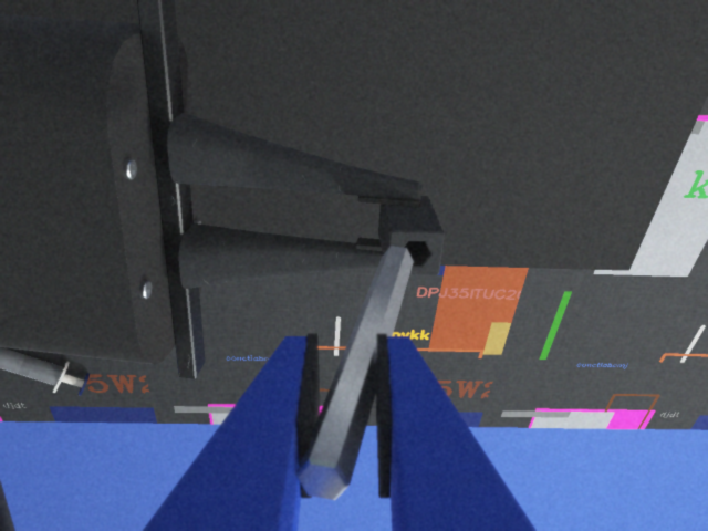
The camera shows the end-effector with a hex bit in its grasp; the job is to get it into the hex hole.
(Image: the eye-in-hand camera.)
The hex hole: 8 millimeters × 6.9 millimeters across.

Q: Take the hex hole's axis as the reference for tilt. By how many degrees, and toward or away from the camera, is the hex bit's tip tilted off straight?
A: 8 degrees, away from the camera.

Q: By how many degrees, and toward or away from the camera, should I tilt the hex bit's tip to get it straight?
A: 8 degrees, toward the camera.

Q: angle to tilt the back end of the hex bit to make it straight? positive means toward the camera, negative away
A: -8°

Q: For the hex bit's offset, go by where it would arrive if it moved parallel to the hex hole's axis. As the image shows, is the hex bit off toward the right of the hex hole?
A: No

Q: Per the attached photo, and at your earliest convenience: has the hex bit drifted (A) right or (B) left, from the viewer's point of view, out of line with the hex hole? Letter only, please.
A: B

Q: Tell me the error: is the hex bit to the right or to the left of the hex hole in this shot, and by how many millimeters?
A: To the left, 4 millimeters

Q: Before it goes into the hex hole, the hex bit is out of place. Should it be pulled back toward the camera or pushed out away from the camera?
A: Pushed out

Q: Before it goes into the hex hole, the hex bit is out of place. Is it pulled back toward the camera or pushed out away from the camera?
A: Pulled back

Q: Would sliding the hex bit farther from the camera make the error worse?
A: No

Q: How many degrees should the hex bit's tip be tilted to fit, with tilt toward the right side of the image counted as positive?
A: -13°

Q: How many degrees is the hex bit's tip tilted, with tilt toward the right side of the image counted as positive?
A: 13°
